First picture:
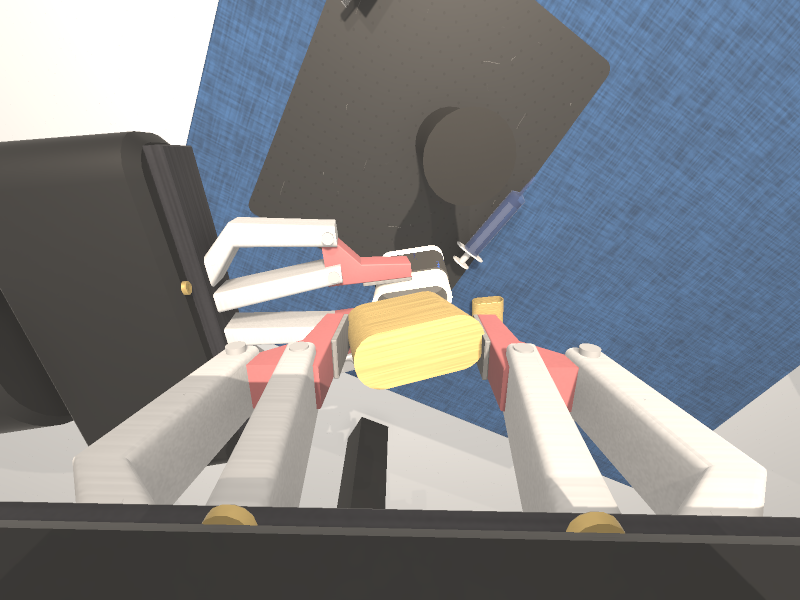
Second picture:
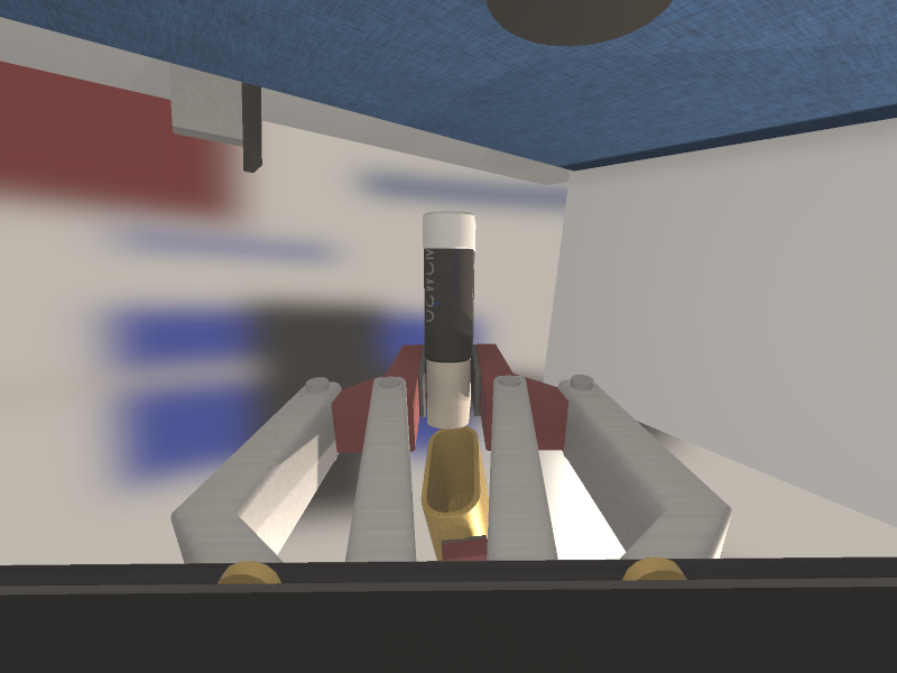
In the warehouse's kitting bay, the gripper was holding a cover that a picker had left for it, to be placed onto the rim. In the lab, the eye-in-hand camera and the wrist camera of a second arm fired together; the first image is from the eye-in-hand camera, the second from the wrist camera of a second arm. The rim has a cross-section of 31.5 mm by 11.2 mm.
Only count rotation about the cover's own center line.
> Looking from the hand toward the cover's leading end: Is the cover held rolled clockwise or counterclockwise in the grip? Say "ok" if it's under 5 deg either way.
Counterclockwise
